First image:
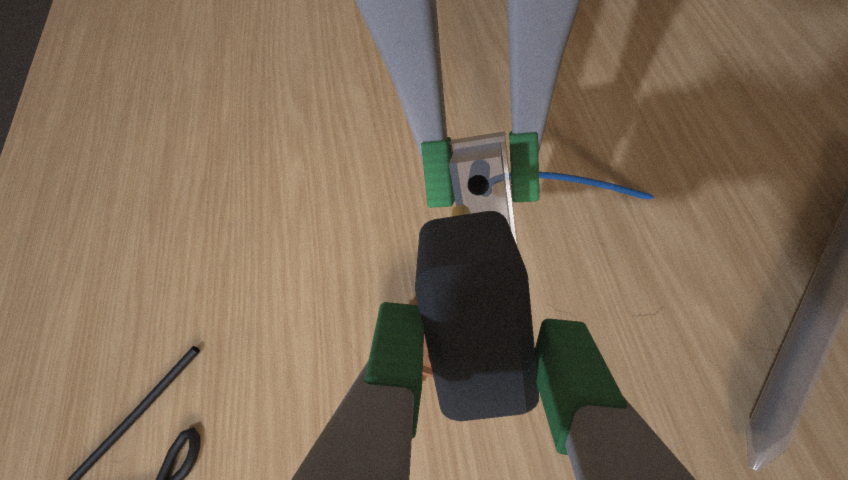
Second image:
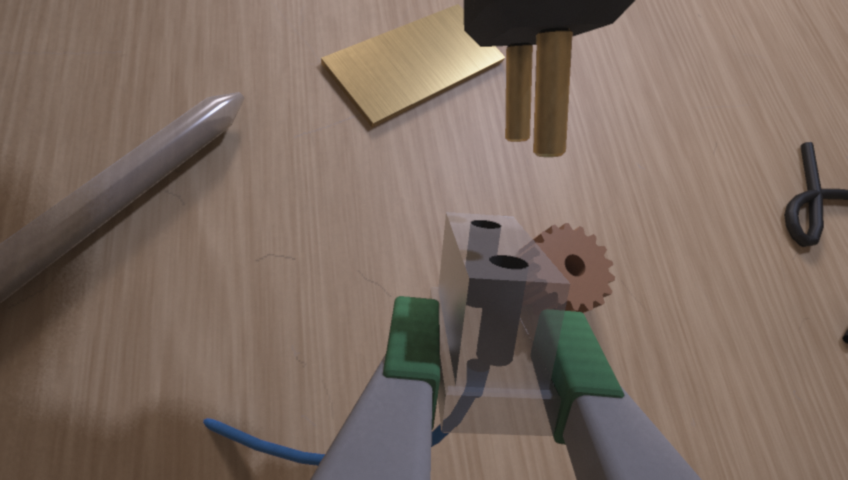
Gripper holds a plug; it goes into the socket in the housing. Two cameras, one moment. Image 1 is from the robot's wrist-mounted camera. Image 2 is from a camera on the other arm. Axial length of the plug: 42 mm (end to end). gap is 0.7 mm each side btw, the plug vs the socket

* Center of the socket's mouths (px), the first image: (482, 218)
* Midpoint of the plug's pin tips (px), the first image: (466, 247)
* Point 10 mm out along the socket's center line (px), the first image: (481, 232)
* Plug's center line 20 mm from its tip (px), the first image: (472, 289)
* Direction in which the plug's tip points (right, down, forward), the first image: [0.02, -0.41, 0.91]
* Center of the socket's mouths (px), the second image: (495, 240)
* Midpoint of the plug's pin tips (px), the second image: (531, 147)
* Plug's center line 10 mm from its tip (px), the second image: (533, 79)
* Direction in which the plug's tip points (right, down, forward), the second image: [0.04, 0.95, 0.32]
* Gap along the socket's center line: 15.4 mm
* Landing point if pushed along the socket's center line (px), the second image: (516, 239)
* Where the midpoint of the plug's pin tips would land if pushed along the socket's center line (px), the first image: (469, 223)
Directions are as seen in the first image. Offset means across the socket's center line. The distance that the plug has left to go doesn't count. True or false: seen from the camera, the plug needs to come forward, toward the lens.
True
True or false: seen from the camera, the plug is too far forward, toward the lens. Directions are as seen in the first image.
False
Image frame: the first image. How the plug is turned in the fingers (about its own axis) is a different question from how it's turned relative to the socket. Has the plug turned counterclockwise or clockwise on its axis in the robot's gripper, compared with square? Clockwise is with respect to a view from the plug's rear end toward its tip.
Counterclockwise
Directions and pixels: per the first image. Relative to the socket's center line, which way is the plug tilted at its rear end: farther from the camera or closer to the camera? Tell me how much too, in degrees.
1.3° closer
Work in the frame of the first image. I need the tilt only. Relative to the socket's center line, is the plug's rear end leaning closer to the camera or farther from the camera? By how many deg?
1.3° closer
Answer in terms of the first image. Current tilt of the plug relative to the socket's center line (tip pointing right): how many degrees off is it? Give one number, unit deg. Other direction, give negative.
-7.2
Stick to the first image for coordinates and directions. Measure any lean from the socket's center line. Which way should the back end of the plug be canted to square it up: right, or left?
It should be canted left.
